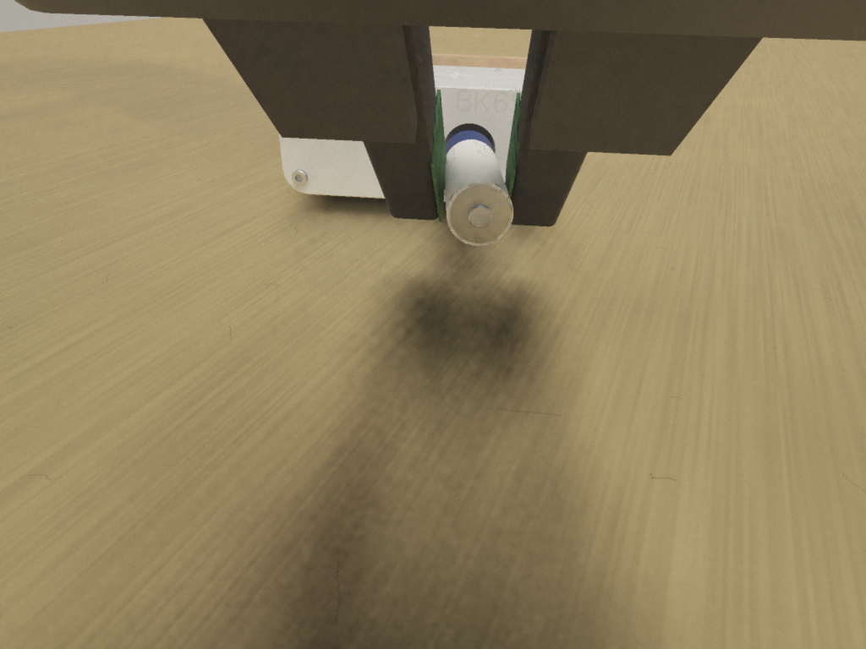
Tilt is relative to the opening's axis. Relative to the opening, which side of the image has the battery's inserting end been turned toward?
Left
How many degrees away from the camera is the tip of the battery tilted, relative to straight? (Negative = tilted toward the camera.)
2°
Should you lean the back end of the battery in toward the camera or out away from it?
away
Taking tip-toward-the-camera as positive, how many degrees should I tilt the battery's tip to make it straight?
2 degrees
